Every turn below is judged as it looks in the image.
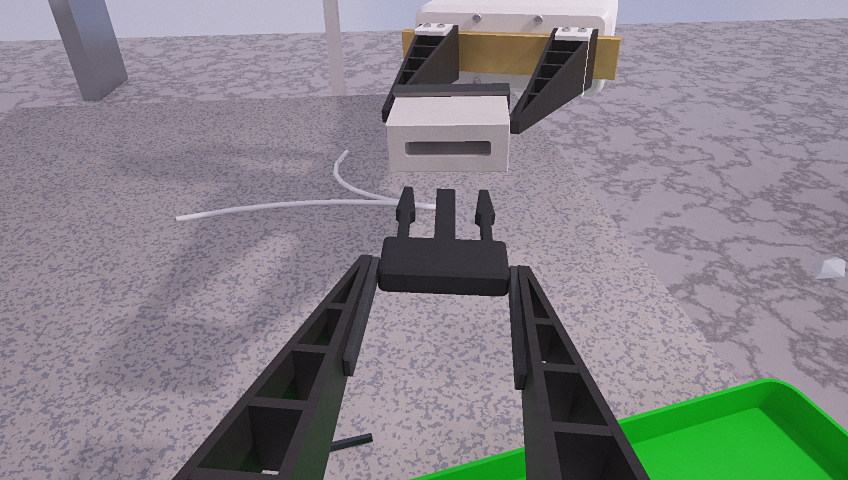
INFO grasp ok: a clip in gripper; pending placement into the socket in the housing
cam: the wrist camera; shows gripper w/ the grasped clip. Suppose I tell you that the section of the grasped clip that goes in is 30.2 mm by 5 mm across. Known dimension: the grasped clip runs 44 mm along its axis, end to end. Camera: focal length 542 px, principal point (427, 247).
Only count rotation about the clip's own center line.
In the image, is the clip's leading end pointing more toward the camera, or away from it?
away
